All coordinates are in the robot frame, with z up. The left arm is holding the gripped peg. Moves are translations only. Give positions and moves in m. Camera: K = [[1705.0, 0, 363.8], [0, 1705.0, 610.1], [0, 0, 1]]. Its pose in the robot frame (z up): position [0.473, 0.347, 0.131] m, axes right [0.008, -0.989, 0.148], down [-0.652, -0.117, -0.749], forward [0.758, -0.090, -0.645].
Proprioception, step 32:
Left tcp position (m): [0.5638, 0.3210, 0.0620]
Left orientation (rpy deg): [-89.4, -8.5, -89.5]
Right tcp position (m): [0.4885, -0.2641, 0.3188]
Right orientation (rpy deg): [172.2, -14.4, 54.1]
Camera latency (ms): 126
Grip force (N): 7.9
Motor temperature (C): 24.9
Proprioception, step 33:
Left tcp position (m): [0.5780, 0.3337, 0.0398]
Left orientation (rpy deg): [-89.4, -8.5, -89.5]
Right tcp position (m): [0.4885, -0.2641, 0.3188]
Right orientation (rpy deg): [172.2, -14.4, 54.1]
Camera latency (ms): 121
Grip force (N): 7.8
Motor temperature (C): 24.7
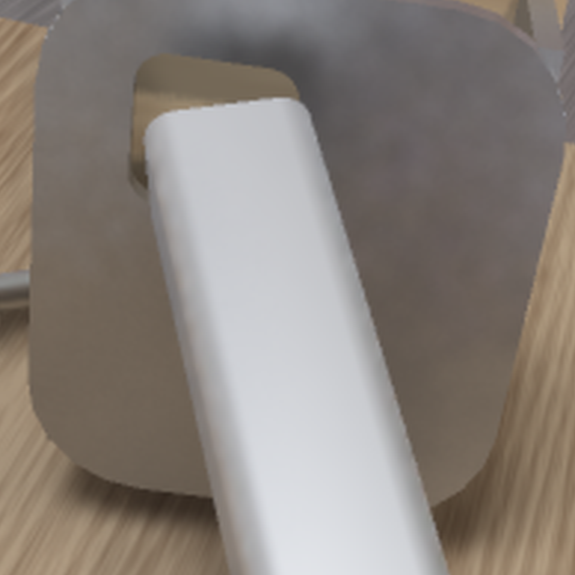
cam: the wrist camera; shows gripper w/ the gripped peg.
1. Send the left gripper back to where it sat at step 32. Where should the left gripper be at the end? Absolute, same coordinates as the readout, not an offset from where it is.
[0.5638, 0.3210, 0.0620]
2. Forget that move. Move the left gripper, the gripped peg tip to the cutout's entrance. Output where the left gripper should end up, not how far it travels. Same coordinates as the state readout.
[0.5844, 0.3359, 0.0397]
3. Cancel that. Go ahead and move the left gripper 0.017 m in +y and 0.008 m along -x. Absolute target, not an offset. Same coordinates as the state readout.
[0.5700, 0.3507, 0.0398]
